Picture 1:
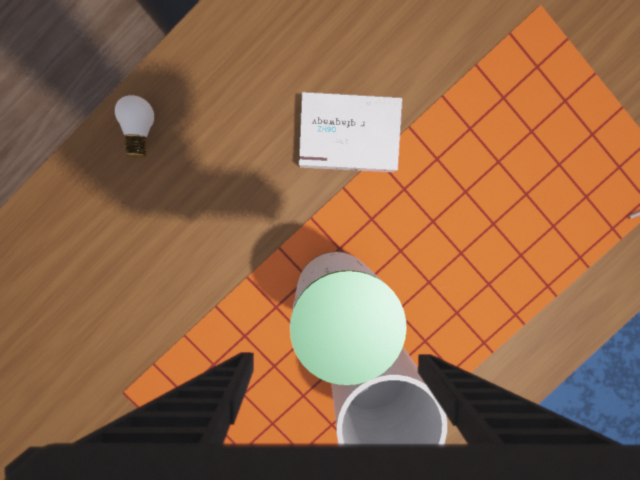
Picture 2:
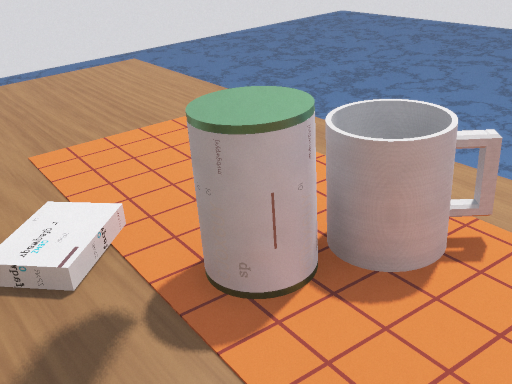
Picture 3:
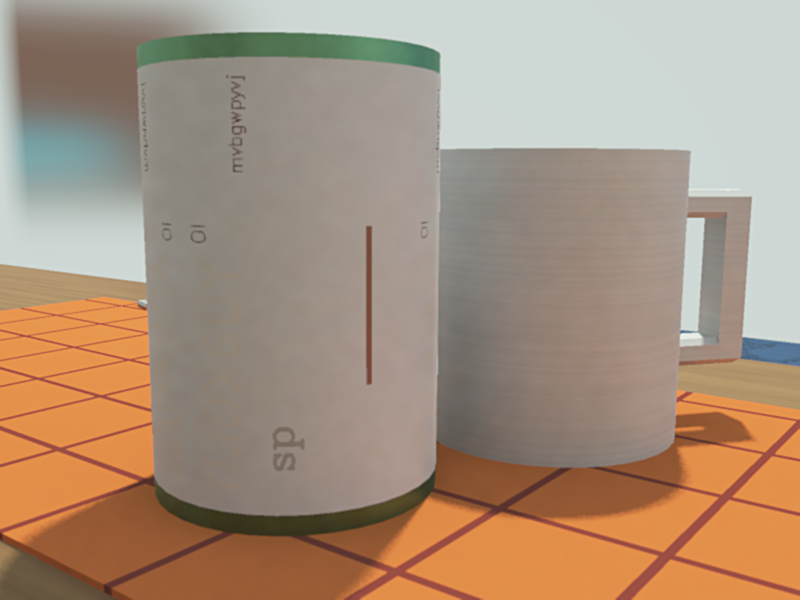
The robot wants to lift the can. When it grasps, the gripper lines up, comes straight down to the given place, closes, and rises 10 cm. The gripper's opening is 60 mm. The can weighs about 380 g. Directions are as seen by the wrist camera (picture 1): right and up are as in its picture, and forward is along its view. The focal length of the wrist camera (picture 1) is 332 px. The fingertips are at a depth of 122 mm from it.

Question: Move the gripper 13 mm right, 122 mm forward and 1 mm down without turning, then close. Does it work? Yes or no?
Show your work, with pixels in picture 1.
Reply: Open fingertips: [305, 302] and [387, 303]
Their height above the table: 77 mm
Way in: a finger hits the can at [303, 321].
Answer: No

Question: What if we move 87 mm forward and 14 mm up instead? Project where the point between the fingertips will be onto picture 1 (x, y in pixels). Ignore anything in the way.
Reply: [329, 289]

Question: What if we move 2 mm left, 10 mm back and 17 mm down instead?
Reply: [331, 422]

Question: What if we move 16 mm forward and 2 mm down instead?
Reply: [334, 352]

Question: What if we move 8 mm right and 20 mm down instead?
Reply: [357, 418]

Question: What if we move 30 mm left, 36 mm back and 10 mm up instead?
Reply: [225, 375]

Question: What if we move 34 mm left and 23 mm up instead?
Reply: [243, 298]

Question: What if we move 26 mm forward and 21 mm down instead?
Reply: [333, 388]
